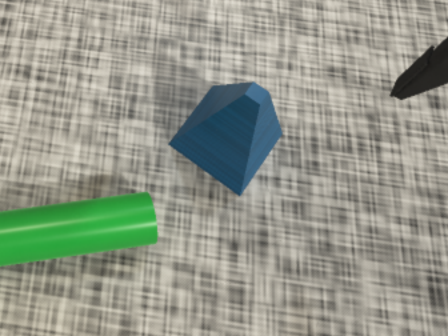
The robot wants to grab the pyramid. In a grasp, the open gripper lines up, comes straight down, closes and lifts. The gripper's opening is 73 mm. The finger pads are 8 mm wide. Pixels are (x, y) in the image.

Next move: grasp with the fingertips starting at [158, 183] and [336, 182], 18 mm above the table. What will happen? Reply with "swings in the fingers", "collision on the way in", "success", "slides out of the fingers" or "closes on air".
closes on air
